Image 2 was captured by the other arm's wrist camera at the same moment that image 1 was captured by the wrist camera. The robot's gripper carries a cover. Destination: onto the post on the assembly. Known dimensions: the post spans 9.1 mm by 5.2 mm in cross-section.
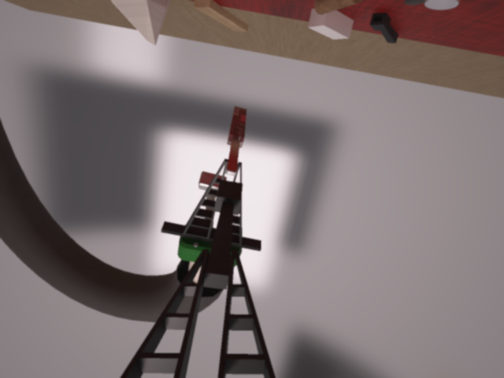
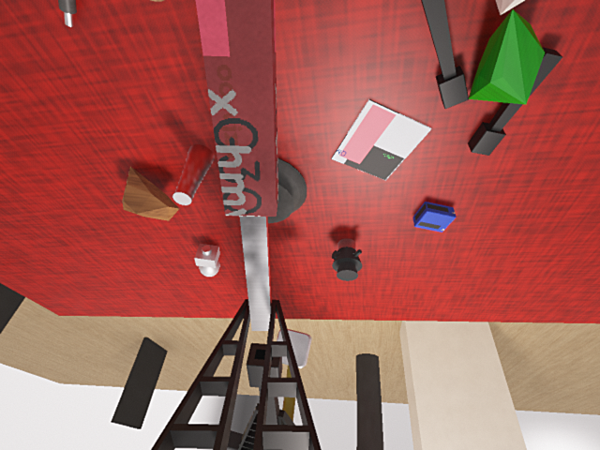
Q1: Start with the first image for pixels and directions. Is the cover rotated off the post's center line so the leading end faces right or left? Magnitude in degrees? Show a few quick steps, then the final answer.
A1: Leading end at (230,188)
50 mm back along its center line: (223,234)
If it were straight, that would be at (224,234)
The difference has a component of 1.2 px left
At about 1.66 px/mm, that's 1.2 / 1.66 = 0.7 mm
Its rear end leans asin(0.7 / 50) = 1° that way, so its leading end points right
Answer: right, 1°
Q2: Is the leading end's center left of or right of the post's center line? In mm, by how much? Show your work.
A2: Leading end at (230,188), post at (231,173)
Gap along the axis ≈ 29.4 mm
Pushed straight on, it lands at (233,169)
Its miss has a component of 1.4 px right
Scale that way ≈ 1.17 px/mm
Offset = 1.4 / 1.17 = 1.2 mm
Answer: right, 1.2 mm
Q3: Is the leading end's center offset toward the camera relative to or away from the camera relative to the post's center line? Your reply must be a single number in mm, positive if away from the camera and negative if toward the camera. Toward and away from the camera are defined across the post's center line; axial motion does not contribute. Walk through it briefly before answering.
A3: Leading end at (230,188), post at (231,173)
Gap along the axis ≈ 29.4 mm
Pushed straight on, it lands at (233,169)
Its miss has a component of 4.4 px toward the camera
Scale that way ≈ 1.0 px/mm
Offset = 4.4 / 1.0 = 4.4 mm
Answer: -4.4
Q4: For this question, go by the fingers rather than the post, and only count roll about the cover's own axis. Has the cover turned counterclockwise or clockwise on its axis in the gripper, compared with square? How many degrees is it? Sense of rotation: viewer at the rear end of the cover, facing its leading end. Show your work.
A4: Across its leading end, its midline runs from (219,186) to (241,190)
Square in the fingers, that would run from (219,188) to (241,188)
So it's rolled about 9° clockwise
Answer: clockwise, 9°
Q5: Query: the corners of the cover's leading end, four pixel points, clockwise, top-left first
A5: (220,179), (243,182), (240,197), (218,193)
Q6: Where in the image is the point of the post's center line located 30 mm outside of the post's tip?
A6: (228,193)
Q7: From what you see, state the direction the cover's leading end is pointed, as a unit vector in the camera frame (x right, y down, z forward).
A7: [0.02, -0.56, 0.83]
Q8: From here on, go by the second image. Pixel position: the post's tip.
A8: (262,327)
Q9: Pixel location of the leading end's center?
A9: (264,354)
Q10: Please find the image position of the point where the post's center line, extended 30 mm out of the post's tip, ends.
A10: (264,363)
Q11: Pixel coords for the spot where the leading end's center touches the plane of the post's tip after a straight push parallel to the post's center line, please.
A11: (261,319)
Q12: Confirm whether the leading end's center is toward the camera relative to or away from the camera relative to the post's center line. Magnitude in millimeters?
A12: away, 4.5 mm
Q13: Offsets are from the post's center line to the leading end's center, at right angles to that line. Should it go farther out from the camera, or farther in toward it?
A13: Farther in toward the camera, 4.5 mm.
